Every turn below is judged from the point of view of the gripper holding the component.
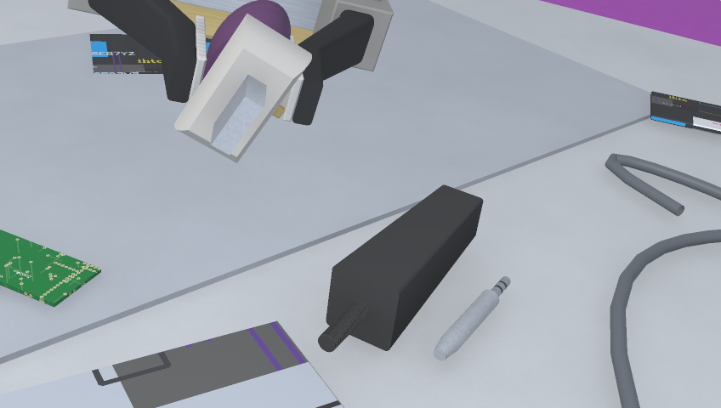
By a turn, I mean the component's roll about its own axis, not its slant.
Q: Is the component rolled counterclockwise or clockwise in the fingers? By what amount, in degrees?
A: 19° counterclockwise
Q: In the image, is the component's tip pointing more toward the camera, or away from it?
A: Toward
